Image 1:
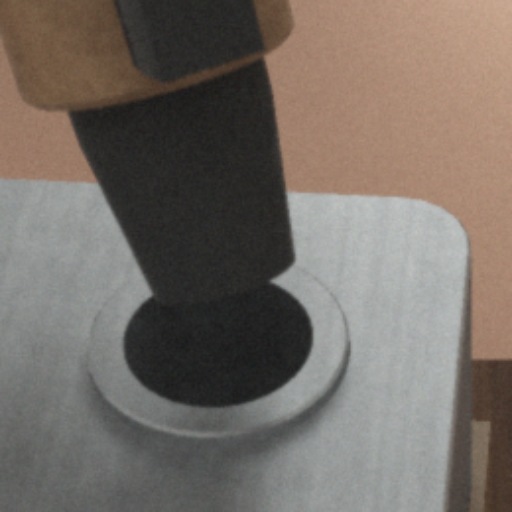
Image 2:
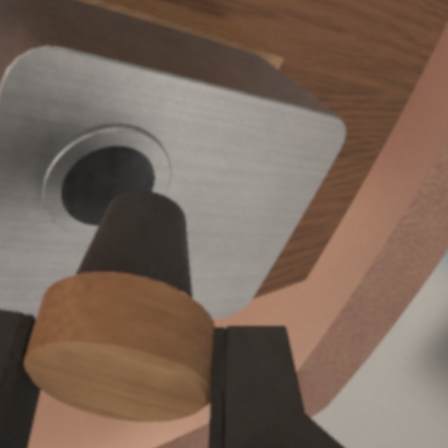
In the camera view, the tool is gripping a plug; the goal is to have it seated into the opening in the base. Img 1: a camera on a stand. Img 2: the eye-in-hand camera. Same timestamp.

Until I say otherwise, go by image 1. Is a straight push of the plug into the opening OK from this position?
No. Swing the plug's rear end 10.1 degrees right and 27.9 degrees to the near side, pivoting on its leading end. Shift the plug 1.5 mm left and 3.8 mm to the far side. Then guide it straight in.
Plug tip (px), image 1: (225, 276)
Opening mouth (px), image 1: (218, 338)
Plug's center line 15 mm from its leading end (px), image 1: (185, 146)
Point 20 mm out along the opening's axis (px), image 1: (203, 207)
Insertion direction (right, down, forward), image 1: [-0.03, 0.65, 0.76]
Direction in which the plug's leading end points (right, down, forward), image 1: [0.23, 0.89, 0.38]
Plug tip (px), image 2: (146, 218)
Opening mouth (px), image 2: (109, 187)
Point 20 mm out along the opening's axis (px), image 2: (140, 249)
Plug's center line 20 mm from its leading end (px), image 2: (131, 301)
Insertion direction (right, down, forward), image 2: [-0.49, -0.49, 0.72]
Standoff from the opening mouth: 13.1 mm
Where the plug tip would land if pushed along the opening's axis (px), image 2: (125, 181)
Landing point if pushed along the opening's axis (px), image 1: (234, 360)

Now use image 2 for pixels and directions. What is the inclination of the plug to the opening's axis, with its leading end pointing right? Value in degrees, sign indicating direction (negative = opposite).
29.3
